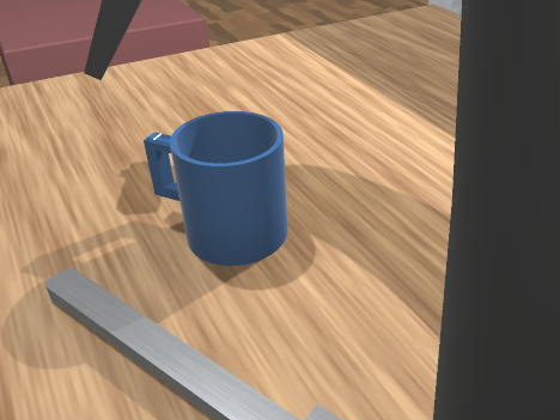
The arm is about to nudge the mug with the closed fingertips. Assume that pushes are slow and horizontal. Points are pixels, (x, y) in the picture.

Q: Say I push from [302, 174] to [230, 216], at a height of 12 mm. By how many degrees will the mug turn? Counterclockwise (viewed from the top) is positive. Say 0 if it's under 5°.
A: 0
